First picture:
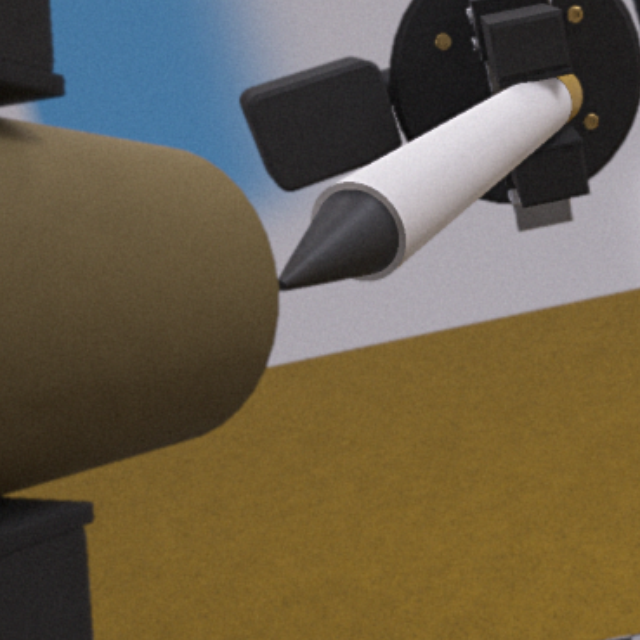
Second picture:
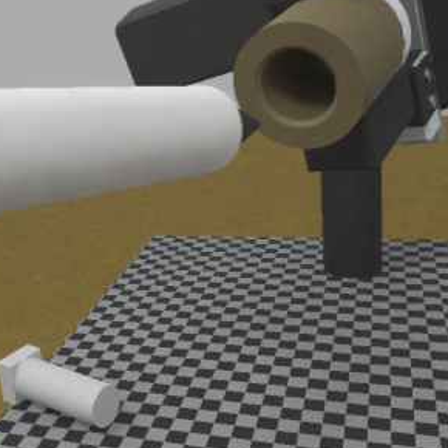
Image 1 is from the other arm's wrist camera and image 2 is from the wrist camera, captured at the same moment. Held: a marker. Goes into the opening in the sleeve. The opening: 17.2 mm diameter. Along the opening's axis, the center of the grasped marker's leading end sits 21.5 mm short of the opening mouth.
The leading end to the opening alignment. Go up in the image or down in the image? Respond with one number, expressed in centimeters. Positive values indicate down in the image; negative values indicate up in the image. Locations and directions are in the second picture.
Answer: 0.04

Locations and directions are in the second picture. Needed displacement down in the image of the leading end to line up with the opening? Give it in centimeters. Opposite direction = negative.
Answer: 0.04

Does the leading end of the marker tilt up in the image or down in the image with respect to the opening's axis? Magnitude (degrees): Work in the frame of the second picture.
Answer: Down, 19°

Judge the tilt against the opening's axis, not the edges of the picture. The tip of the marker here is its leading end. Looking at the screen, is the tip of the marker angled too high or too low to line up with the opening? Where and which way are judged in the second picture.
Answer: Too low

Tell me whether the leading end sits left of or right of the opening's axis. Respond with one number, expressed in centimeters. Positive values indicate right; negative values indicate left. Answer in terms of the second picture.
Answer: 0.01
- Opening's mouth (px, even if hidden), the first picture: [153, 295]
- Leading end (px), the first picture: [280, 286]
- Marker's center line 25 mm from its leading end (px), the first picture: [369, 224]
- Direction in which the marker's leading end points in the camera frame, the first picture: [-0.29, 0.39, -0.87]
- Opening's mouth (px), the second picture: [295, 87]
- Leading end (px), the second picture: [256, 124]
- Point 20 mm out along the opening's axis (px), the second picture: [259, 123]
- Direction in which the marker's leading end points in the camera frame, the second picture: [0.66, -0.11, 0.74]
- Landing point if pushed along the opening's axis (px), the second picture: [296, 86]
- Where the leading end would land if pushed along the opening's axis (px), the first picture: [151, 292]
